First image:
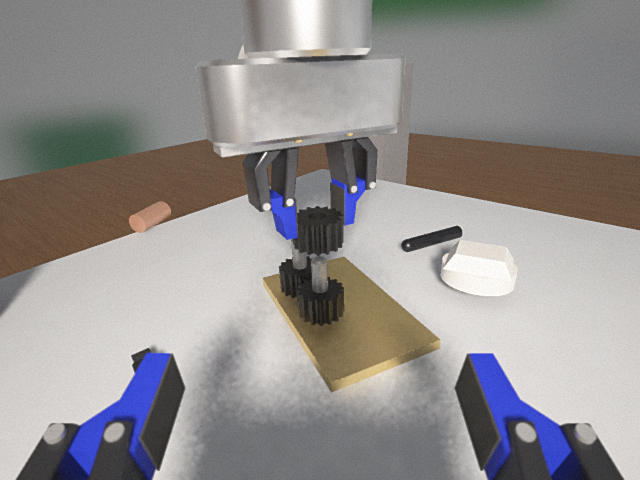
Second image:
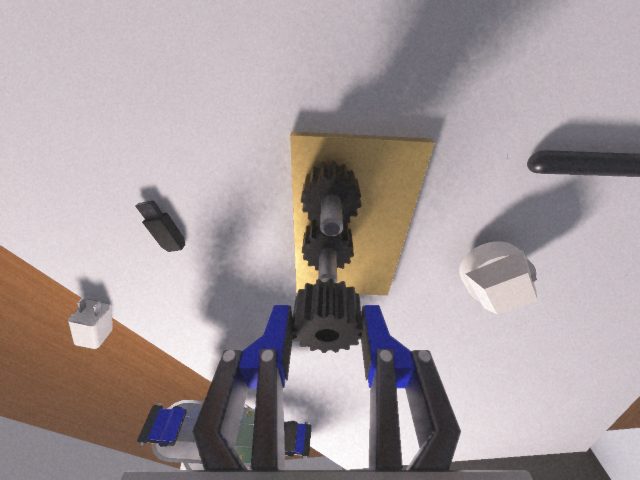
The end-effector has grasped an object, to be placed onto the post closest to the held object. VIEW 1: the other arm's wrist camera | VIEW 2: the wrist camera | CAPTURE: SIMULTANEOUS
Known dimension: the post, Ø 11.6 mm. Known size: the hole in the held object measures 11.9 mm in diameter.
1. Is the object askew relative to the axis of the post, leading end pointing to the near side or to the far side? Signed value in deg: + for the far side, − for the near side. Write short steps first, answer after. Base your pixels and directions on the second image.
Leading end at [327, 299]
20 mm back along its center line: [327, 333]
If it were straight, that would be at [327, 333]
The difference has a component of 0.6 px to the far side
At about 1.13 px/mm, that's 0.6 / 1.13 = 0.5 mm
Its tail end leans asin(0.5 / 20) = 1° that way, so its leading end points to the near side
Answer: -1

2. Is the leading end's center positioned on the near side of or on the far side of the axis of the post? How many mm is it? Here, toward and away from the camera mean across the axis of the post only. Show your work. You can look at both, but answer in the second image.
The second image: leading end at [327, 299], post at [327, 282]
The first image: leading end at [318, 243], post at [318, 258]
Let g be the gap along the axis, d the offset away from the second image's camera, and s the offset to the right in the second image
s ≈ 0.0 mm
In the second image it looks 9.4 mm out along the axis: 0.75 g + 0.66 d = 9.4
In the first image it looks 10.9 mm out along the axis: 0.88 g - 0.43 d + 0.21 s = 10.9
Solving: g = 12.4 mm, d = 0.1 mm
Answer: far side, 0.1 mm
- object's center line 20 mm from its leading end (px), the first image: [317, 217]
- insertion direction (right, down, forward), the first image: [0.04, 0.90, 0.43]
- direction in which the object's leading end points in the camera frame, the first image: [0.04, 0.89, 0.46]
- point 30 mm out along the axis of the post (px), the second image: [327, 328]
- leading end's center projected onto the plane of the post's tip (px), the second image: [327, 282]
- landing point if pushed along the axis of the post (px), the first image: [319, 258]
